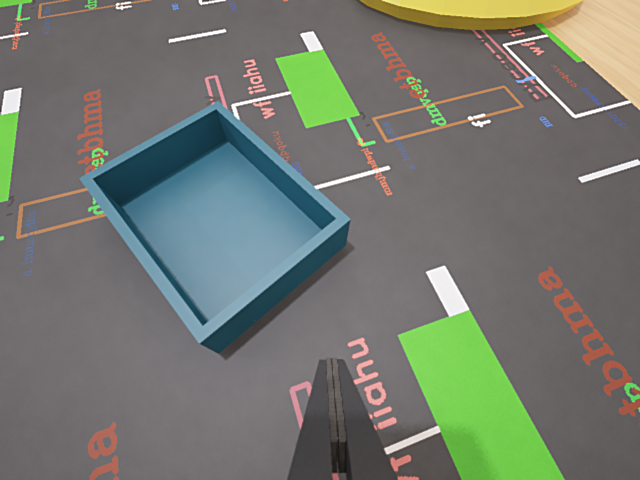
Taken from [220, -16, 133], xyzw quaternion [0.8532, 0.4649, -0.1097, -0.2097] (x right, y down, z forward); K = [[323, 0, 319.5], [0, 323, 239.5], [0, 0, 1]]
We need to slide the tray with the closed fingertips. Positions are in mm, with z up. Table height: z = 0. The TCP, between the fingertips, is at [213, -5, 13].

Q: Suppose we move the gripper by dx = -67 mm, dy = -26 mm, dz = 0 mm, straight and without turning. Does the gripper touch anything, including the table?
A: Yes.

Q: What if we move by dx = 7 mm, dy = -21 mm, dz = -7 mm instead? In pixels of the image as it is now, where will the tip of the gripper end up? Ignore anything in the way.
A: [290, 424]
